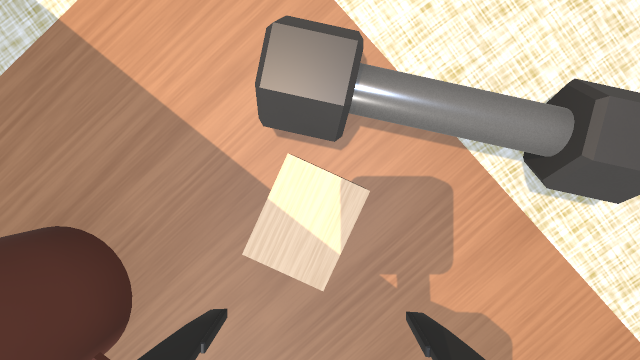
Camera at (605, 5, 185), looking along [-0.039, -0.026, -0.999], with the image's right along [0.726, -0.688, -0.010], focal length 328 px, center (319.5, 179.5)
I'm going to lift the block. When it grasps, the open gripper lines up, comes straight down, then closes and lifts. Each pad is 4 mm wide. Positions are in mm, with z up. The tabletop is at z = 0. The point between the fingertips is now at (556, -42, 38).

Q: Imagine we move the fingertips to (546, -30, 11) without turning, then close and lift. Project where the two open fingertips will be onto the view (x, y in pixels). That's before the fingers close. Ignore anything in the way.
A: (213, 287) and (364, 290)

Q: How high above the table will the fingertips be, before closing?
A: 11 mm

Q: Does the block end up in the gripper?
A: No.

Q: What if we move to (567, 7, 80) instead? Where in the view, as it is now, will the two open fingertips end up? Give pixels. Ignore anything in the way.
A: (110, 240) and (361, 244)

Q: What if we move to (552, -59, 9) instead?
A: (259, 316) and (407, 318)
